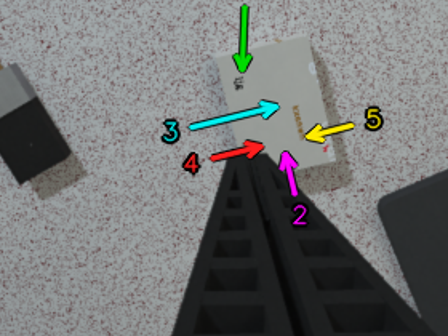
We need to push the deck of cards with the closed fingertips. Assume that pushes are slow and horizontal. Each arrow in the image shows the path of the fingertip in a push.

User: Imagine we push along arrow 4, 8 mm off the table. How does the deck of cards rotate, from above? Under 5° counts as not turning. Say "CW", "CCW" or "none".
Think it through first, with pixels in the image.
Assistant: The push goes from [212, 158] to [260, 146].
In the image, it goes mostly right.
The center of mass is at [274, 106].
The push's line passes below the center of mass.
Pushing right, below the center of mass, turns it counterclockwise.
Answer: CCW
